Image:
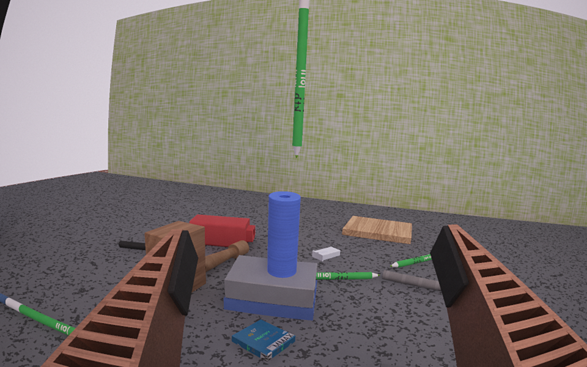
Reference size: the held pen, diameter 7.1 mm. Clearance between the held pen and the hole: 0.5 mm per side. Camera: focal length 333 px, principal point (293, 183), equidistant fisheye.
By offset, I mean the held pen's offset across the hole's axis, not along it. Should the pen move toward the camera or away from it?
toward

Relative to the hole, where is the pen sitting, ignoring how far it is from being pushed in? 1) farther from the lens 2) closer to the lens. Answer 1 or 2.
1
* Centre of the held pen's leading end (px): (296, 157)
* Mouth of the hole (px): (284, 195)
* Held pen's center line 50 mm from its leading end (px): (299, 90)
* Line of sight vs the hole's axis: 73°
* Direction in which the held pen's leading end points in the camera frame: [-0.05, 0.96, 0.26]
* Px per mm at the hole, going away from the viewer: 0.4
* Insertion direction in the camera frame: [-0.05, 0.96, 0.26]

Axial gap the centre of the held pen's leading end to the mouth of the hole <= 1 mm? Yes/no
No
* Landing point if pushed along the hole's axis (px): (294, 192)
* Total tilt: 0°
